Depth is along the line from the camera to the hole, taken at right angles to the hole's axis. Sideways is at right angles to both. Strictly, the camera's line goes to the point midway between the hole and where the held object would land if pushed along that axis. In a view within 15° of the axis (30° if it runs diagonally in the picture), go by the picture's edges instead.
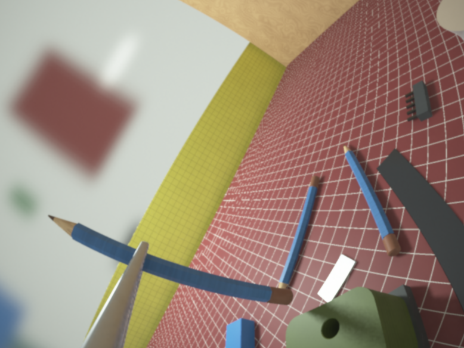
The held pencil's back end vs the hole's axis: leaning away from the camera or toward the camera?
away

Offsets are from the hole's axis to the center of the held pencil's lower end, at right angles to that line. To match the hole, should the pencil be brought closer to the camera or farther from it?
Closer

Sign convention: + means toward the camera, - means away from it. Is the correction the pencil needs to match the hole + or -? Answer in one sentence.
The correction is +.

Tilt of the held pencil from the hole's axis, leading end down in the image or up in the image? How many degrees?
7 deg up

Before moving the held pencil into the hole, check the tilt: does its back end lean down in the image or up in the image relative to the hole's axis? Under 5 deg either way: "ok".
down

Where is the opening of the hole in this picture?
(330, 328)

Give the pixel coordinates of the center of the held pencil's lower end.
(289, 297)

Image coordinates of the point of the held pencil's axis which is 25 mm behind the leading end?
(251, 291)

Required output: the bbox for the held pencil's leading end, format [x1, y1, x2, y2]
[286, 291, 293, 303]

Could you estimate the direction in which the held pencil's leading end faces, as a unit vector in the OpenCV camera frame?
[0.93, 0.35, 0.12]

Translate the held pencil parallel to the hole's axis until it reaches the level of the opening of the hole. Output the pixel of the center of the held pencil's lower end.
(298, 299)
